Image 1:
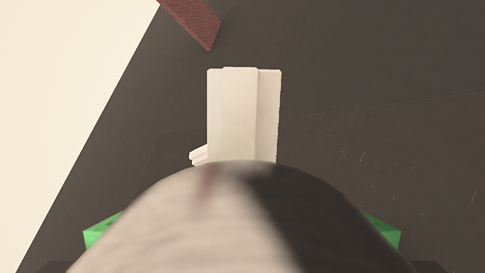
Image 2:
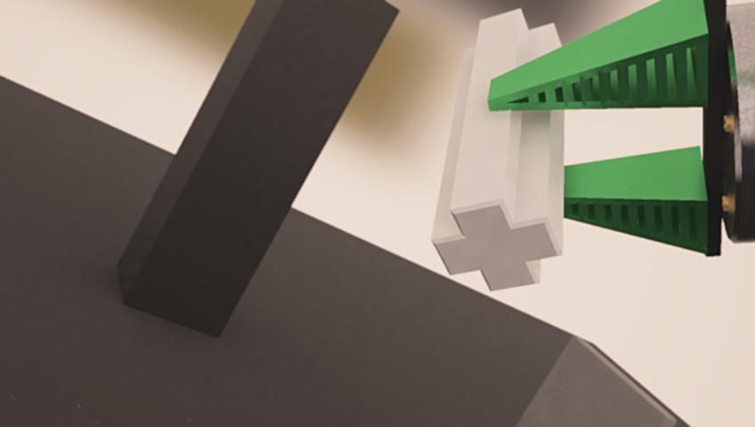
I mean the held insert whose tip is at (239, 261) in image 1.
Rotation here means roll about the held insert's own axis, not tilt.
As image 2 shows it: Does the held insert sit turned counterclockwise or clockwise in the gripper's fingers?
Counterclockwise

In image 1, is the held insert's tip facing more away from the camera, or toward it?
Away
